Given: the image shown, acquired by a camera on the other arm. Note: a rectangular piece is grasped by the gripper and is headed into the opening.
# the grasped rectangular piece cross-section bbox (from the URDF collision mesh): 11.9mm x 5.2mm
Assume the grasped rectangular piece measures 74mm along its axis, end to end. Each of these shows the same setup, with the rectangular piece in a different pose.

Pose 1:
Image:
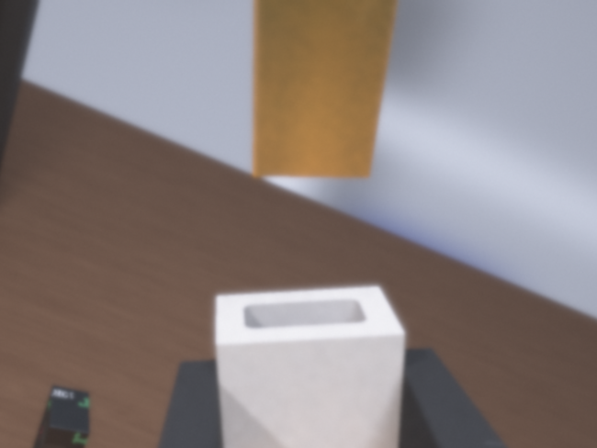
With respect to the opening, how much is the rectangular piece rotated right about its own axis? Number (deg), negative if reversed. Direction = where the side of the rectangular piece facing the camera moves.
-5

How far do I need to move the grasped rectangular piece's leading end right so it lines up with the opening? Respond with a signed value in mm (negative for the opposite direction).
-0.9
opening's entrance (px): (303, 313)
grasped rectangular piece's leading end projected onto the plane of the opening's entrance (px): (311, 308)
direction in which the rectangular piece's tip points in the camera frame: [0.04, 0.67, 0.74]

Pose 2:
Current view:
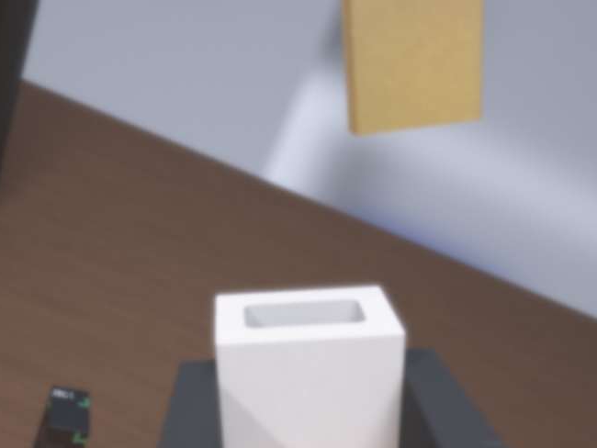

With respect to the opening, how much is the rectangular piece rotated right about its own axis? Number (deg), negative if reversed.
0

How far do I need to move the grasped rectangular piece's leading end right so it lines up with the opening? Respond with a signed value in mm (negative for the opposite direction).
-10.7
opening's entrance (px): (303, 313)
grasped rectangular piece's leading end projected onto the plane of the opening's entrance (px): (401, 309)
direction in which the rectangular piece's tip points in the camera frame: [0.13, 0.92, 0.37]

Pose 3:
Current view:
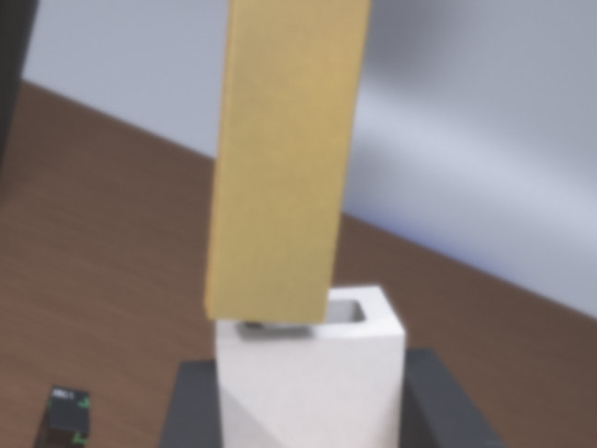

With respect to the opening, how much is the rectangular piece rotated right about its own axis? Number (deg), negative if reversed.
5

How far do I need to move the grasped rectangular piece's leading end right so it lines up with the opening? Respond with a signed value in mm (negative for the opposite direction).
4.2
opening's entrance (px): (303, 313)
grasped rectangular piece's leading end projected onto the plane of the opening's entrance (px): (264, 338)
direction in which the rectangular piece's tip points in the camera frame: [-0.08, 0.93, 0.35]

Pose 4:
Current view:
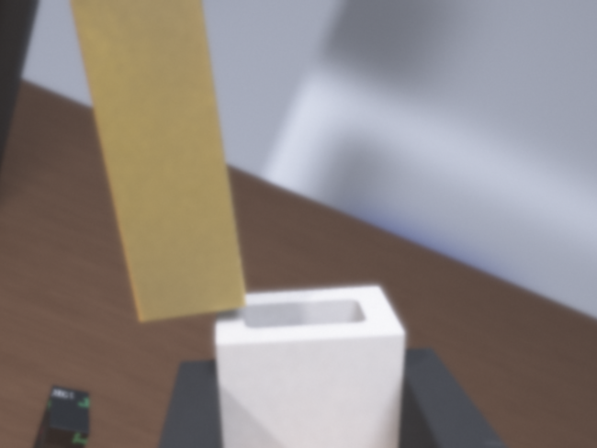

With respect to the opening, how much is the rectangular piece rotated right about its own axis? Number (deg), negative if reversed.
0

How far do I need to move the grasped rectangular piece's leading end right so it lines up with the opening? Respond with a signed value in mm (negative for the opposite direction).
12.3
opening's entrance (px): (303, 313)
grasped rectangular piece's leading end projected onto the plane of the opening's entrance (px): (194, 318)
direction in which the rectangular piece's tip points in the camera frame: [0.15, 0.90, 0.40]

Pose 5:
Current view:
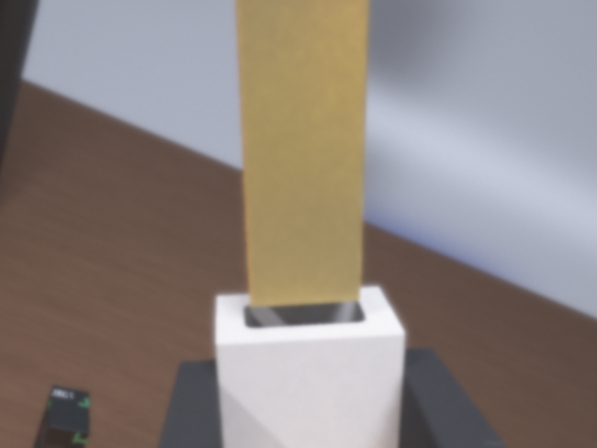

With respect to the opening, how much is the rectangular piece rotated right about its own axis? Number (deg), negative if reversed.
0

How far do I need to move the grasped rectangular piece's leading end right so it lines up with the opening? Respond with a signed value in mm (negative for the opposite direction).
0.0
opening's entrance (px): (303, 313)
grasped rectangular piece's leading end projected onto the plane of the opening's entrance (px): (303, 313)
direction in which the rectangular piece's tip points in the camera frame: [0.07, 0.90, 0.44]

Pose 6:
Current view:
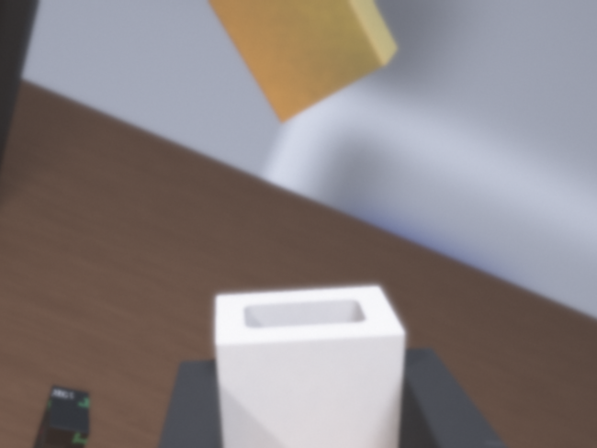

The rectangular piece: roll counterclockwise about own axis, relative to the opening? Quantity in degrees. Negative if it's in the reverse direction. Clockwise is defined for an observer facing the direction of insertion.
-27

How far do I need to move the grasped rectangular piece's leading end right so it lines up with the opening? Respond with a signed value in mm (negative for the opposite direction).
-3.5
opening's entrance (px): (303, 313)
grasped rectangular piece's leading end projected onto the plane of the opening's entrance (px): (334, 311)
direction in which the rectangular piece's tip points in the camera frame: [0.55, 0.77, 0.32]

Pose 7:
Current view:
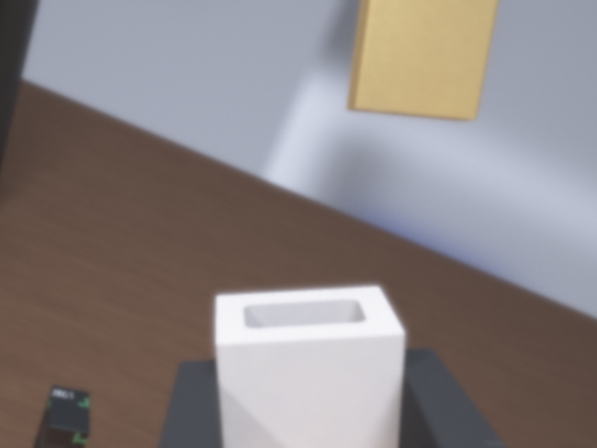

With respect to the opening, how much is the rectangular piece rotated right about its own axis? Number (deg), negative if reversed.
0

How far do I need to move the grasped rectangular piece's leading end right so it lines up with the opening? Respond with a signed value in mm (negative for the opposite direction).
-10.5
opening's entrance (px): (303, 313)
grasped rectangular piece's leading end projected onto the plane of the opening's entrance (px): (398, 306)
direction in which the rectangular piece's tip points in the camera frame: [-0.09, 0.96, 0.27]

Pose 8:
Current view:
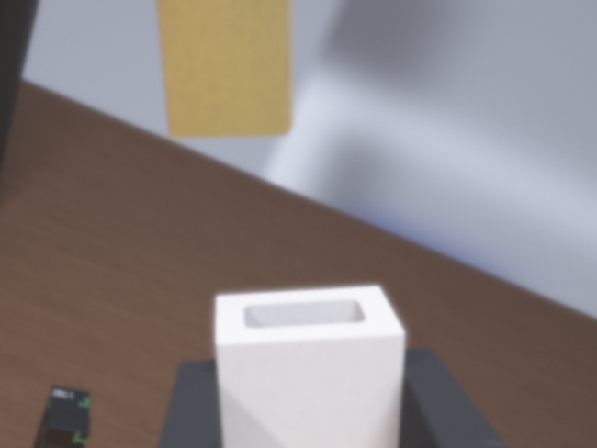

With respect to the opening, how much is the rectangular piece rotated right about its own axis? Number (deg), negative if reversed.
-12

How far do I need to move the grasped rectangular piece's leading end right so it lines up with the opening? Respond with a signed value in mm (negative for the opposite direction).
6.9
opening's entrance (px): (303, 313)
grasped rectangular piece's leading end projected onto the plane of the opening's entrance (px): (241, 314)
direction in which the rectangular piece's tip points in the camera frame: [0.07, 0.88, 0.46]
